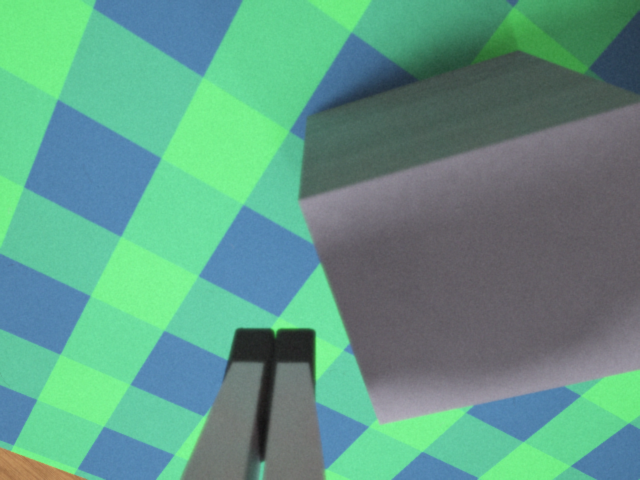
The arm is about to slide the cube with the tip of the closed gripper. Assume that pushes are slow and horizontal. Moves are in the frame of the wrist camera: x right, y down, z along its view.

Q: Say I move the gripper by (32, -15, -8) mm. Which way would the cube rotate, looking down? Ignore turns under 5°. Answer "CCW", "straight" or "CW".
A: straight
